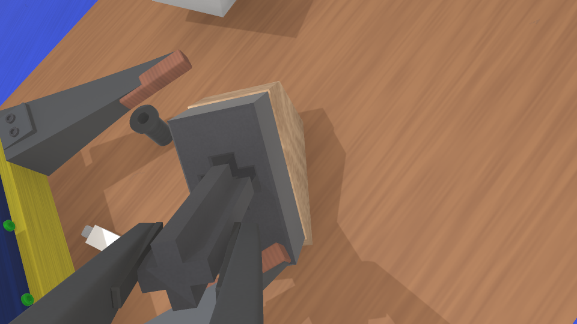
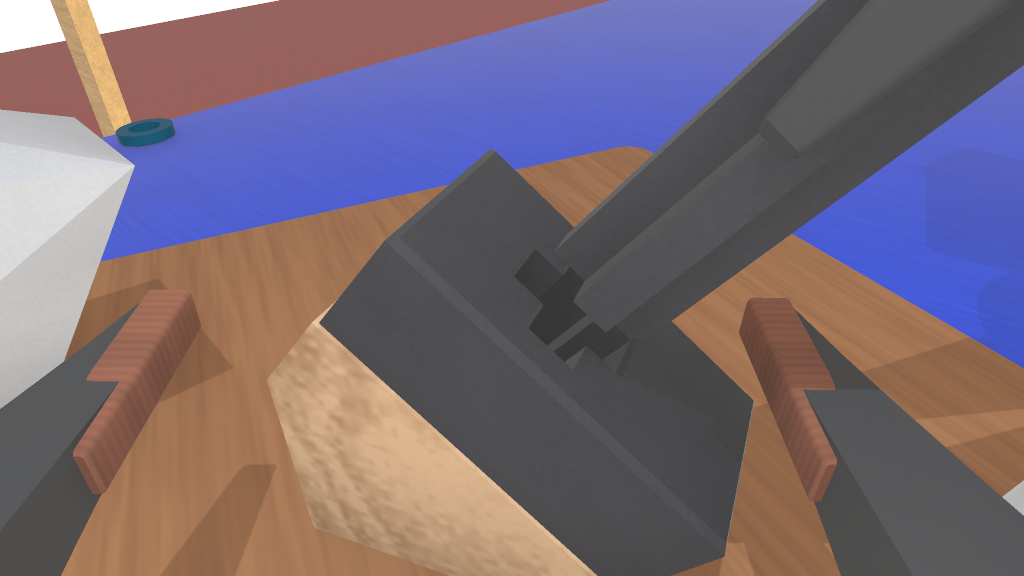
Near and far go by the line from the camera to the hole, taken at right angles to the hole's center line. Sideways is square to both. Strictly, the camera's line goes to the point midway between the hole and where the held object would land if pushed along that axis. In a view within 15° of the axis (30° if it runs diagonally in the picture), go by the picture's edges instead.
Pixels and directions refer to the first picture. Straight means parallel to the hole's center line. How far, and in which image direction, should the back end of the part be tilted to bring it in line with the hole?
5.0° to the left
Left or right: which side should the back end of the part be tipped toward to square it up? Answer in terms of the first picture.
Left
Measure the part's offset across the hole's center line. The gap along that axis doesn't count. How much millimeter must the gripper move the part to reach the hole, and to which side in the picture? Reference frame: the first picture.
0.9 mm to the left
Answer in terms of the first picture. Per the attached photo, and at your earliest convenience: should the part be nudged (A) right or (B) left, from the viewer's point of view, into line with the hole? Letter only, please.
B
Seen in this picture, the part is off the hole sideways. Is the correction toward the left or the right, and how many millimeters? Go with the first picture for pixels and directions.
Toward the left, 0.9 mm
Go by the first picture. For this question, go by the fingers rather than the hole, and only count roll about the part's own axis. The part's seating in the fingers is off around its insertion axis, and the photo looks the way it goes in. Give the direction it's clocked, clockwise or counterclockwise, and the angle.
counterclockwise, 12.8°
